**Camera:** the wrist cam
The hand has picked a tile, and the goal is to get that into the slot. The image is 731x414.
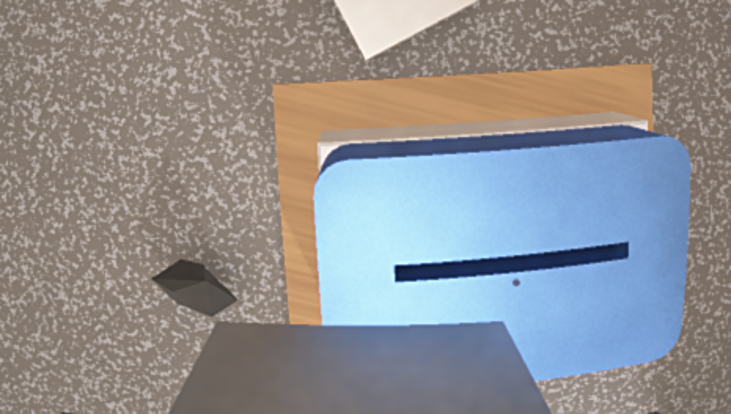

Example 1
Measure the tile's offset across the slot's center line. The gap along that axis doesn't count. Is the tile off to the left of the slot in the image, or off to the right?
It's off to the left.

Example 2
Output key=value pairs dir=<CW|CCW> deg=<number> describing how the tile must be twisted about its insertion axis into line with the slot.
dir=CCW deg=3

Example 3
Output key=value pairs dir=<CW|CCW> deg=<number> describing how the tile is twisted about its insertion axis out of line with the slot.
dir=CW deg=3
